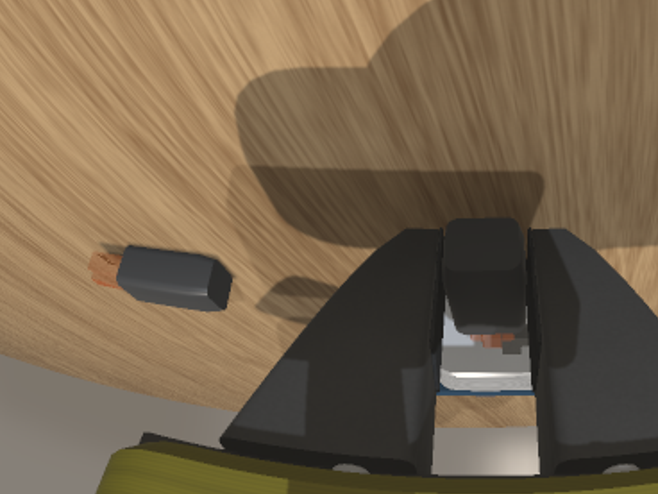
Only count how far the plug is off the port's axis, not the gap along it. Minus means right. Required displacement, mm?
-5.4 mm
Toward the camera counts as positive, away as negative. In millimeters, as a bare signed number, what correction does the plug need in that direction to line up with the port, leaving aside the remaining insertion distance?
-1.3
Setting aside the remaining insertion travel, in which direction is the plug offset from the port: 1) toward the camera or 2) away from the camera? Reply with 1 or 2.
1
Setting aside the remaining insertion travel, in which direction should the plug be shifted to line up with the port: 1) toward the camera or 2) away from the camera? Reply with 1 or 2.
2
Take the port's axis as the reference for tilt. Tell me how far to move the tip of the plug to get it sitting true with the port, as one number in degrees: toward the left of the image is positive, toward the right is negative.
3°
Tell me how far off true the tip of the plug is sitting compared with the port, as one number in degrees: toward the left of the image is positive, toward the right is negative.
-3°
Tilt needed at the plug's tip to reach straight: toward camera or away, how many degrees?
Away, 4°
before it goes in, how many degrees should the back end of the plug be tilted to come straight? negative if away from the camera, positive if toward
+4°
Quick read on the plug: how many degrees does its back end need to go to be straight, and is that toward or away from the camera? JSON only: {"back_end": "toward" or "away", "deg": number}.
{"back_end": "toward", "deg": 4}
